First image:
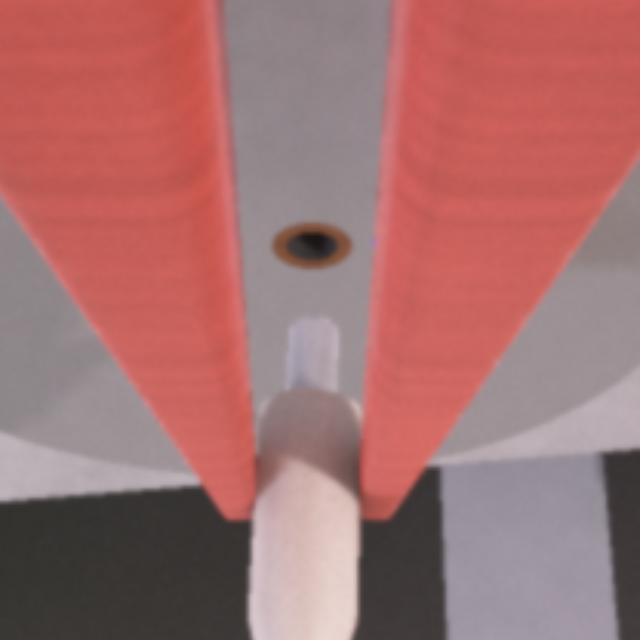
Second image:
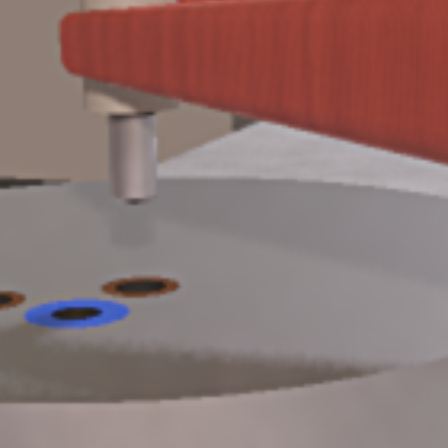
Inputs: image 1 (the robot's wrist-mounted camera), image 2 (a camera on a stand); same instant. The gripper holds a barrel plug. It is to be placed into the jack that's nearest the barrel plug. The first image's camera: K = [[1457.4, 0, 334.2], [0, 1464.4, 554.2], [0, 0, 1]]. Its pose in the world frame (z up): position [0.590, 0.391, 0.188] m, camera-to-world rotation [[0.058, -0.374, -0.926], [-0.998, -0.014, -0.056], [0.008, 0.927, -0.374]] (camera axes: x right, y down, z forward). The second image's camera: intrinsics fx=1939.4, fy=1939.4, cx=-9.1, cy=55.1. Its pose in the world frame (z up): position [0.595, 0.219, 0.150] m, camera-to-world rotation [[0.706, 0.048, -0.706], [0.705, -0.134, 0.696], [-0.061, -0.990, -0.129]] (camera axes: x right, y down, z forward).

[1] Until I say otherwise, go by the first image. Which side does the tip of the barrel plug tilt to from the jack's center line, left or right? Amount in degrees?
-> 2 degrees right
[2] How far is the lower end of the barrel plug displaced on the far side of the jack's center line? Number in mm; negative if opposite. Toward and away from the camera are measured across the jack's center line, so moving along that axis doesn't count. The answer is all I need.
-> +0.1
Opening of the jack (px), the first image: x=312, y=246
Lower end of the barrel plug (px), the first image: x=314, y=324
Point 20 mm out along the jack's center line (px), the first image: x=312, y=402
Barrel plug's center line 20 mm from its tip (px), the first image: x=307, y=488
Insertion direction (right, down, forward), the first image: [-0.01, -0.93, 0.37]
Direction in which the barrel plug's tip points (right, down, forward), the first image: [0.03, -0.93, 0.38]
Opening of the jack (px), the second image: x=140, y=287
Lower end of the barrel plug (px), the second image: x=133, y=201
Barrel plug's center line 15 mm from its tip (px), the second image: x=130, y=72
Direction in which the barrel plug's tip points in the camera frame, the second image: [0.03, 0.99, 0.10]
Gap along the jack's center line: 10.2 mm
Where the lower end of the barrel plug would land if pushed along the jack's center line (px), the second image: x=138, y=287
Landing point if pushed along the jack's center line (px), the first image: x=314, y=246
